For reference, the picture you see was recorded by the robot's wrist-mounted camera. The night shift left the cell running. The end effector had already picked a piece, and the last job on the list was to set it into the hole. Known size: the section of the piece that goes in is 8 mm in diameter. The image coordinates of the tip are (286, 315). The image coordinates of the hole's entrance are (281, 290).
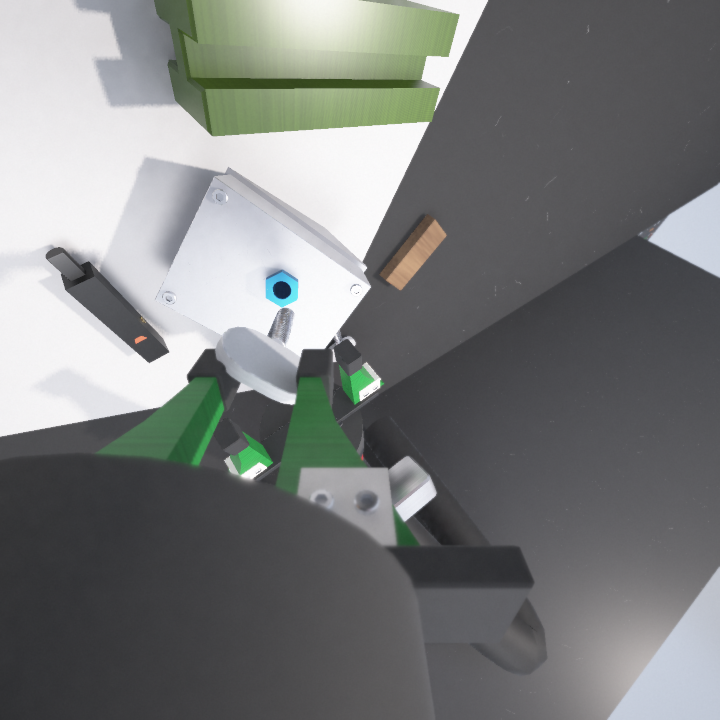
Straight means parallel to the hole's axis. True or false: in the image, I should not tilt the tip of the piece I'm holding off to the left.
False

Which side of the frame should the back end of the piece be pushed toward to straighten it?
Right

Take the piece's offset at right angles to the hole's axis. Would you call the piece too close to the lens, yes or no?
No

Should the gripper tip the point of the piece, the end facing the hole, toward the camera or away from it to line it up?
Away from it
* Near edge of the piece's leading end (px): (287, 307)
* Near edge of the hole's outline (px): (283, 281)
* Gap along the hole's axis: 24 mm
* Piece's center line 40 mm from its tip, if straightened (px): (280, 362)
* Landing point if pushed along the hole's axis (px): (288, 297)
